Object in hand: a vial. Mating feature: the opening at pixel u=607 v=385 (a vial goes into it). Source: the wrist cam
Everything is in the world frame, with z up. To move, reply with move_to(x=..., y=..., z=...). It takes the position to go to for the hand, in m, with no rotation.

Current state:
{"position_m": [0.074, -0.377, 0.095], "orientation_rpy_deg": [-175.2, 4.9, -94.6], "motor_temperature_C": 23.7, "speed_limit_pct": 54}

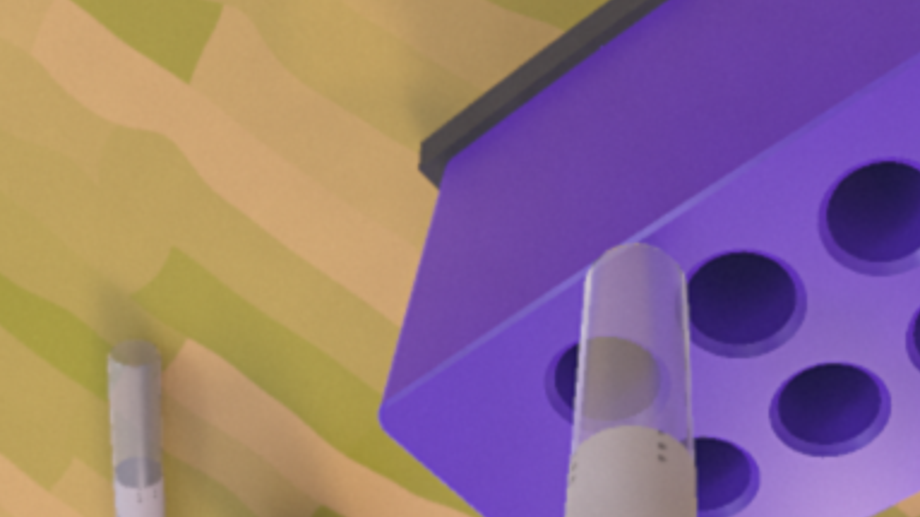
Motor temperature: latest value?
23.7 C
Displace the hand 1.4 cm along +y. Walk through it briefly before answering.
Now at [0.074, -0.377, 0.095]
Move by [0.000, 0.014, 0.000]
x: 0.074 + 0.000 = 0.074
y: -0.377 + 0.014 = -0.363
z: 0.095 + 0.000 = 0.095
Final answer: move_to(x=0.074, y=-0.363, z=0.095)
